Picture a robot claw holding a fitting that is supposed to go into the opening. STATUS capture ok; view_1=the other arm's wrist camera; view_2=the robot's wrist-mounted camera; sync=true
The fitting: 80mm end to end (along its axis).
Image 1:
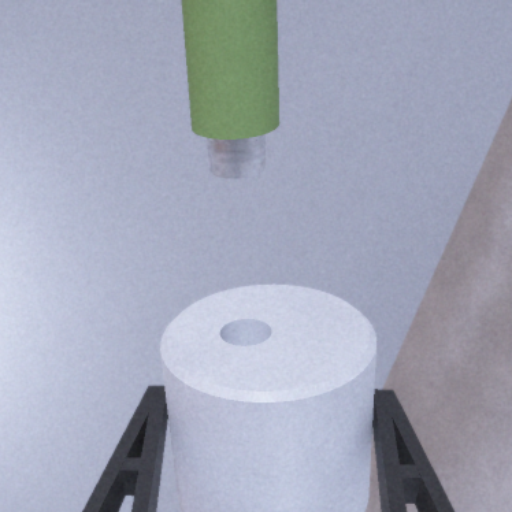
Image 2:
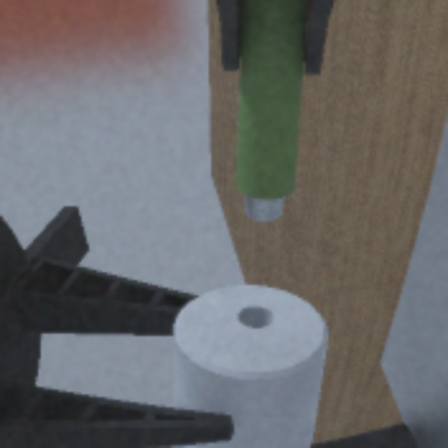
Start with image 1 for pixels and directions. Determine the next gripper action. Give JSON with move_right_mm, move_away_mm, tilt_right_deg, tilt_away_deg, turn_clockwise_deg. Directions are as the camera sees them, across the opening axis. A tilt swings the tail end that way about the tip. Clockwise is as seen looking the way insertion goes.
{"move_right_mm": 0.0, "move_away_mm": 0.0, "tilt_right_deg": 0, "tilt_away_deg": 0, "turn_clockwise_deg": 0}
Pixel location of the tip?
x=237, y=169
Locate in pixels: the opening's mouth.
x=245, y=332
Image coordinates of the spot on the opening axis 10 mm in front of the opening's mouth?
x=242, y=276
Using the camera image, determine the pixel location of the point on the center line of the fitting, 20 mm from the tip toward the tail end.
x=230, y=19
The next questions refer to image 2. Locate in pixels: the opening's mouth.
x=255, y=317
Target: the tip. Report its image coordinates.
x=263, y=212
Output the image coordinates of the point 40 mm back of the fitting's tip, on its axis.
x=273, y=24
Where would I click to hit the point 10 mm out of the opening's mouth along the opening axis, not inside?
x=258, y=280
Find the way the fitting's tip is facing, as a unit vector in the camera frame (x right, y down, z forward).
[0.00, 0.94, 0.35]
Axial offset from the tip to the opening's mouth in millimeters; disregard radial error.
27 mm
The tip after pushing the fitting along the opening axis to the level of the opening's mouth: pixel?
x=255, y=317
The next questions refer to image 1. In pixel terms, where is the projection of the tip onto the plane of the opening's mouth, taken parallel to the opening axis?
x=245, y=332
